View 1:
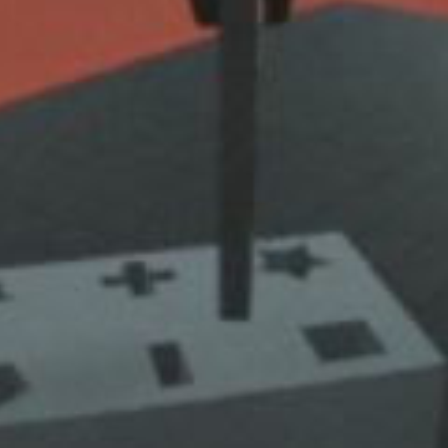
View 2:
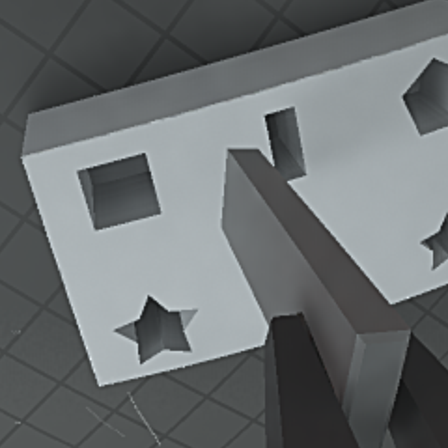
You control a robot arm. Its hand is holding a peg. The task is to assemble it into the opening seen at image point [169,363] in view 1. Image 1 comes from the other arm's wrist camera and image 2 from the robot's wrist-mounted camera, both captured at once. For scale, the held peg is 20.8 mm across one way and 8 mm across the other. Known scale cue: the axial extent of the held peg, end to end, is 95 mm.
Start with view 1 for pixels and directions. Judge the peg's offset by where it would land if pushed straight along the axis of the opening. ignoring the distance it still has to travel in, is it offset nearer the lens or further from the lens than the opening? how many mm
further from the lens, 2.7 mm
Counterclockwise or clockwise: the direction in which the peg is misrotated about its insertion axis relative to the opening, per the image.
clockwise
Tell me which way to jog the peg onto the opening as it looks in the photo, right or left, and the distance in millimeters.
Left, 17.3 millimeters
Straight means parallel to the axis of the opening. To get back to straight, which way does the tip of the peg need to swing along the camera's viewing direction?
Toward the camera
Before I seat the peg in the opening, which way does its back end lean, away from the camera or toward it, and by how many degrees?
Toward the camera, by 7 degrees.
